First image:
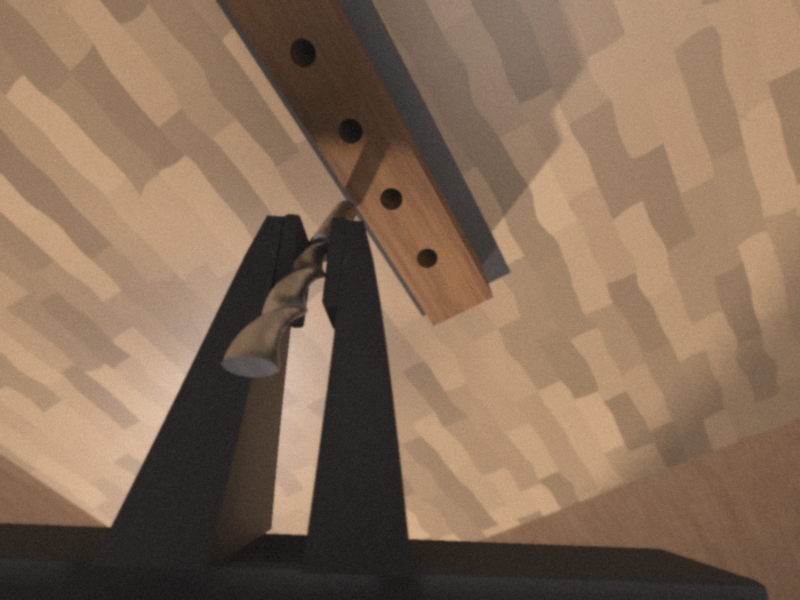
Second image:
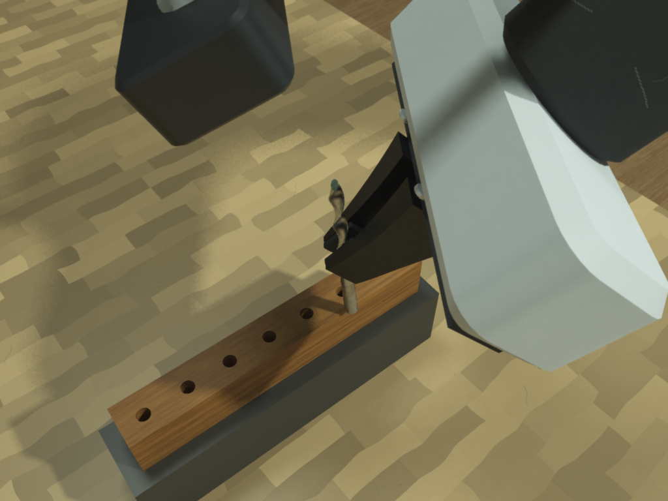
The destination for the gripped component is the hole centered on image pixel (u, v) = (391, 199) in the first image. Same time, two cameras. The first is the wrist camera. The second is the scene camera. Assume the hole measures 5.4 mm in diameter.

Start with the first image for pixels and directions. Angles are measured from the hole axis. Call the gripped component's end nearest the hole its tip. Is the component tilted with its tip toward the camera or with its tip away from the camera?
It's tilted 5° with its tip away from the camera.
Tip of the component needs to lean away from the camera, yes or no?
No
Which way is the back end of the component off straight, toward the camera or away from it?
Toward the camera, by 5°.
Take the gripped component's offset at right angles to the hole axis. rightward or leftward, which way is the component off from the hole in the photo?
leftward
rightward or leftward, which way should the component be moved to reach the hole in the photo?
rightward
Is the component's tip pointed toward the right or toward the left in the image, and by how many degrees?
Toward the right, 2°
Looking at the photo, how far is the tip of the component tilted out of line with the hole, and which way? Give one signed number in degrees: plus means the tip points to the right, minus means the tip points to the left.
2°
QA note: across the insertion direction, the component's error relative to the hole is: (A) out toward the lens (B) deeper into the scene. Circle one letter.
B
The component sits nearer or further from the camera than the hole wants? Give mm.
Further, 5.3 mm.
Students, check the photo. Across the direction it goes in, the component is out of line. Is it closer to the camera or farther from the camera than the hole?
Farther
